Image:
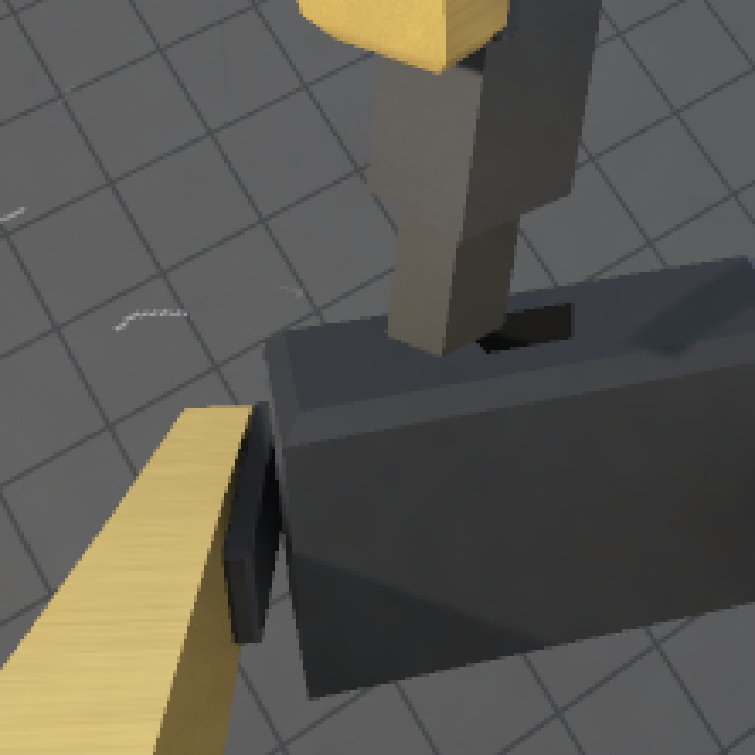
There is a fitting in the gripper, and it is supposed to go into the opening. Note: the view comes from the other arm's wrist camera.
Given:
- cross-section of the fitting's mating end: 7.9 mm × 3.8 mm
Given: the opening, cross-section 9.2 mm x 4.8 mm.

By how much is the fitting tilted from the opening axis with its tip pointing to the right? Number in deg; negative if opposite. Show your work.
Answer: Tip at (451, 329)
10 mm back along its center line: (470, 191)
If it were straight, that would be at (443, 192)
The difference has a component of 26.6 px to the right
At about 16.25 px/mm, that's 26.6 / 16.25 = 1.6 mm
Its tail end leans asin(1.6 / 10) = 9° that way, so its tip points to the left
=> -9
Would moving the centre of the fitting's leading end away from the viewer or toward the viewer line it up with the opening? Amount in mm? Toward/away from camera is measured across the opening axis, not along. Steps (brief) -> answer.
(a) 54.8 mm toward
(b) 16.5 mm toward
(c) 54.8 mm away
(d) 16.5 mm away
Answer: Tip at (451, 329), opening at (522, 328)
Gap along the axis ≈ 11.1 mm
Pushed straight in, it lands at (459, 471)
Its miss has a component of 137.9 px toward the viewer
Scale that way ≈ 8.34 px/mm
Offset = 137.9 / 8.34 = 16.5 mm
=> d
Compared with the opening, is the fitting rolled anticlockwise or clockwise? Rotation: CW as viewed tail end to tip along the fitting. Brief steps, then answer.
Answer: Across its tip, its midline runs from (429, 316) to (473, 342)
Matched to the opening, that would run from (445, 313) to (457, 346)
So it's rolled about 35° anticlockwise
=> anticlockwise
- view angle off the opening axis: 57°
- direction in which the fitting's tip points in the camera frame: [-0.15, 0.92, 0.37]
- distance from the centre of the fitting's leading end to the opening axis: 17.3 mm
